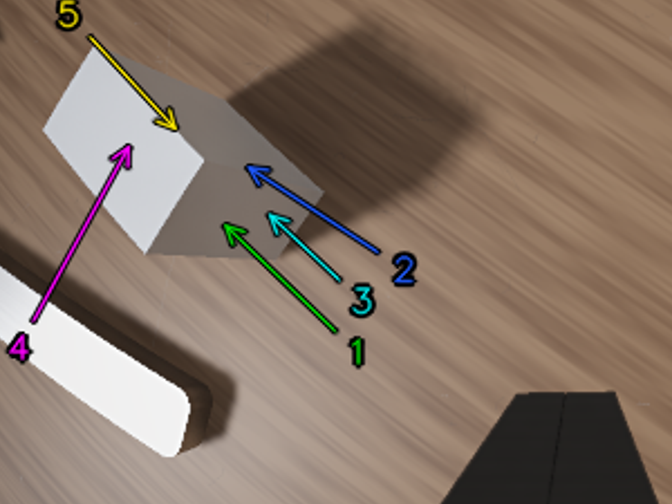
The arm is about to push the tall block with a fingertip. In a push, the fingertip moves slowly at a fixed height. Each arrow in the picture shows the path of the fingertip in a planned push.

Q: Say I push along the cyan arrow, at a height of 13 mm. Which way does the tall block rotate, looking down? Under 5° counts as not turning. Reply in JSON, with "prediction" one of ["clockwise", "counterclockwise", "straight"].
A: {"prediction": "straight"}
